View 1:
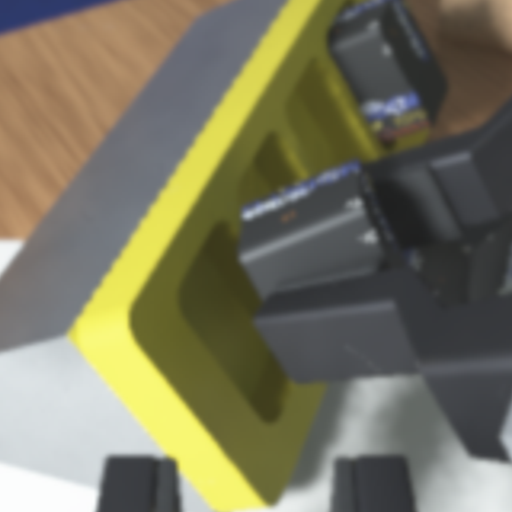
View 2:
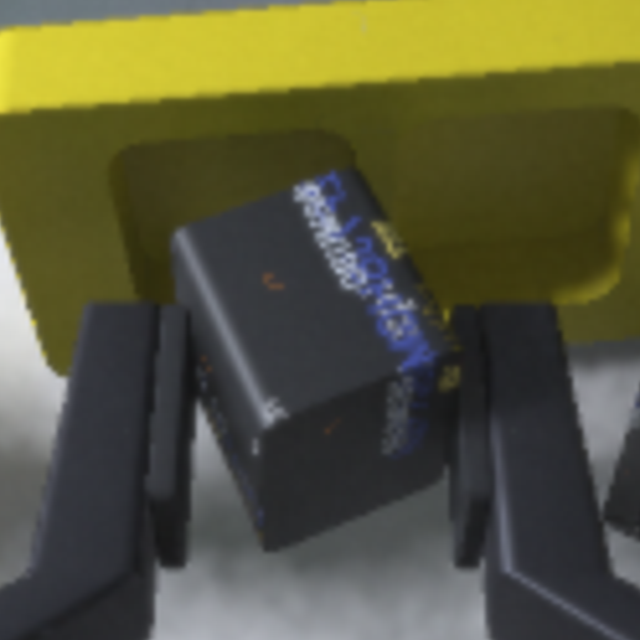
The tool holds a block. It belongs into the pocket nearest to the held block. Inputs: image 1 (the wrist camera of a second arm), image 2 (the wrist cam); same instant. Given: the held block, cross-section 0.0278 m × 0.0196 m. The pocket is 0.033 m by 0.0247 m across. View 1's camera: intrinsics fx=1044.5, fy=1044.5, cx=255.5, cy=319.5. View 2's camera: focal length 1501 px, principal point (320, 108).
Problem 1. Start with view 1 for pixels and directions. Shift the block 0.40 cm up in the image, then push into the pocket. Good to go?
Not yet. That move goes the wrong way. Tilt the block's rear end 7° down in the image and 20° towards the camera, pivoting on its leading end. Roll it 3° counterclockwise, as seen from its rear end. Move the block 0.40 cm down in the image. Then slide it straight in.
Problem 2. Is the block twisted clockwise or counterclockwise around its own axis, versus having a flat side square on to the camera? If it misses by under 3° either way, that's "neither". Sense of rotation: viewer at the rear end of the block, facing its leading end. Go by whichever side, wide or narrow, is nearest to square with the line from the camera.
Counterclockwise
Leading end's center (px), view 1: (276, 291)
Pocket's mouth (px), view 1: (247, 321)
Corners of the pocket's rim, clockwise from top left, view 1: (222, 209), (312, 340), (272, 435), (169, 300)
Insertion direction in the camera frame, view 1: [-0.79, 0.19, 0.58]
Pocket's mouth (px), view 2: (242, 239)
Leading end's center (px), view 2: (269, 276)
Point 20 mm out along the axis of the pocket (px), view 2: (248, 405)
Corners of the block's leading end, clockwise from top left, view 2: (169, 230), (363, 162), (353, 314), (185, 378)
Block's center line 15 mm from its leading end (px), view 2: (331, 400)
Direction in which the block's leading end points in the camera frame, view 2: [-0.41, -0.72, 0.56]
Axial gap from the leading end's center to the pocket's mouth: 0.72 cm
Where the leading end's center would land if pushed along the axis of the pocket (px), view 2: (266, 219)
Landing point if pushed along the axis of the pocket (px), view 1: (244, 299)
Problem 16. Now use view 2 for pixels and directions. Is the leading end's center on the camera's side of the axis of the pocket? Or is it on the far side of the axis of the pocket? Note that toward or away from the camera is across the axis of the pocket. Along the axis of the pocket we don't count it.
Camera's side
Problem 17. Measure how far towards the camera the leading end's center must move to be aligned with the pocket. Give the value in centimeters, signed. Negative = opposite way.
-0.31
